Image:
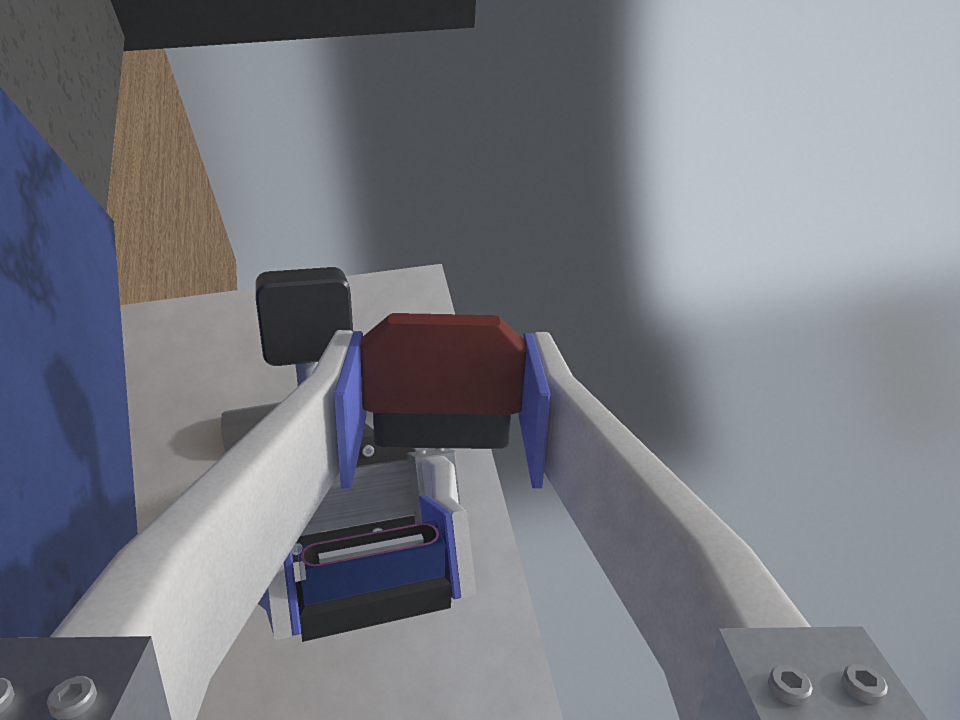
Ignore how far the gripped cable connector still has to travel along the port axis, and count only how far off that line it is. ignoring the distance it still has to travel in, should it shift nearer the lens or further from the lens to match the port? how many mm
nearer the lens, 4.2 mm

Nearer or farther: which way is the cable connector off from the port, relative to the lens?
Farther

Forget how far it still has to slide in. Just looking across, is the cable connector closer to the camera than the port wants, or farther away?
farther away

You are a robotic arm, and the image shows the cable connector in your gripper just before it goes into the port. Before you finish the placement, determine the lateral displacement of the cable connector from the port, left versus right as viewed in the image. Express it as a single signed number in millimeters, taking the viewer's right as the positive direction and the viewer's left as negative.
+18.1 mm

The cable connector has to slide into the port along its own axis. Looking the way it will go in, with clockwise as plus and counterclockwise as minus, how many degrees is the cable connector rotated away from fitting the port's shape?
+16°

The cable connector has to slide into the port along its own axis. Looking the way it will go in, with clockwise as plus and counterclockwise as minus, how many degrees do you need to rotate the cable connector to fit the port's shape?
-16°
